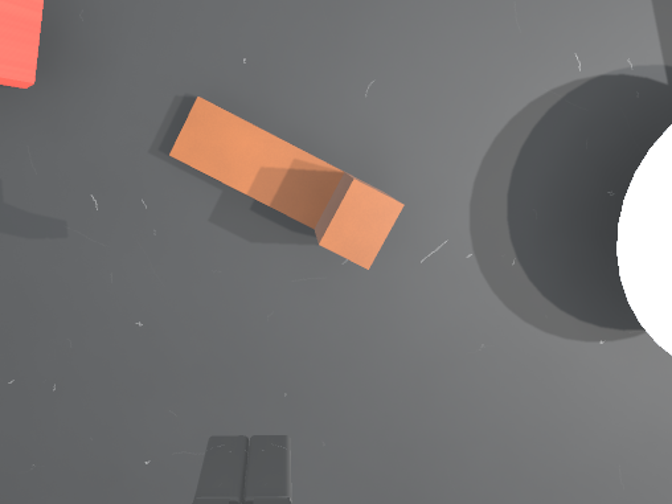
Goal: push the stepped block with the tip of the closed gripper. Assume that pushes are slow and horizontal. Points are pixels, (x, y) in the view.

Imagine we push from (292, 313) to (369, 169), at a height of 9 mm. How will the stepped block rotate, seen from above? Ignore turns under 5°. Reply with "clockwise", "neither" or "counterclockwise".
counterclockwise

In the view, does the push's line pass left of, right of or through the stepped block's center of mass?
Right of it

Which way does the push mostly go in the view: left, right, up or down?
up
